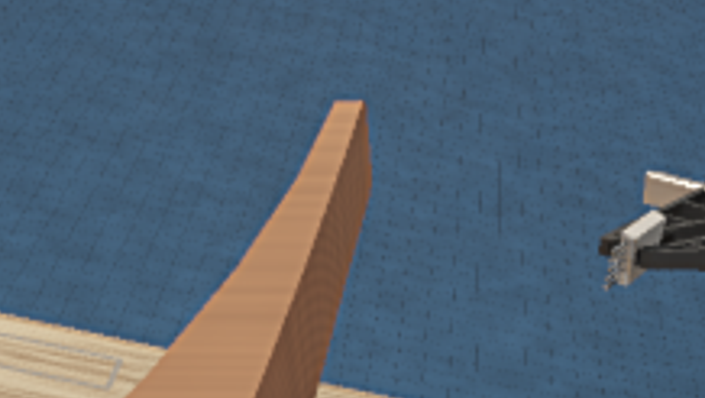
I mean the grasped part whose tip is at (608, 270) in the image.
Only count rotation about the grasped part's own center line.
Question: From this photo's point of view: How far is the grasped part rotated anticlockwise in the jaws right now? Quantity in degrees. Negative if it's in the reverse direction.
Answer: -18
